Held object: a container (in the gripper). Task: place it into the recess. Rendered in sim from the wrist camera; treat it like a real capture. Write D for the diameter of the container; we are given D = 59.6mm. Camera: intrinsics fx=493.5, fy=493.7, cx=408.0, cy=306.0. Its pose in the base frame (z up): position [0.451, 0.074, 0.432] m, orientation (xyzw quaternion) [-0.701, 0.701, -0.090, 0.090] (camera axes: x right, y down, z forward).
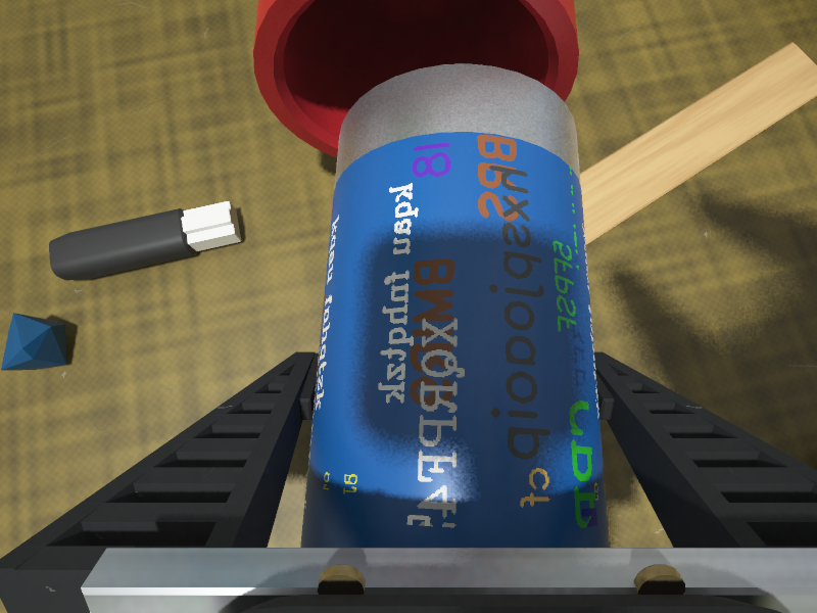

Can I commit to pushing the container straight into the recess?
No. Swing the container's back end 3° away from the camera, pivoting on its leading end. Move the container 9.6 mm left and 13.6 mm towards the camera. Then guide it straight in.

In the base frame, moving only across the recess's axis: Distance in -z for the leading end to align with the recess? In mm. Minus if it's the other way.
-13.0

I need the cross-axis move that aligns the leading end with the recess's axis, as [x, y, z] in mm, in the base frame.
[0.0, 10.5, 13.0]

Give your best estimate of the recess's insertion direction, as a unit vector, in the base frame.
[1.00, 0.00, 0.00]
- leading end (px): [455, 146]
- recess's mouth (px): [415, 91]
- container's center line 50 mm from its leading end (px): [453, 332]
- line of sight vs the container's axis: 54°
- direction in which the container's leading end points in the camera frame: [0.04, -0.95, 0.30]
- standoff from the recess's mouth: 6.3 mm
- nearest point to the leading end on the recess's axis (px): [415, 114]
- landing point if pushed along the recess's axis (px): [454, 125]
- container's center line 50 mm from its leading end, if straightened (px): [460, 335]
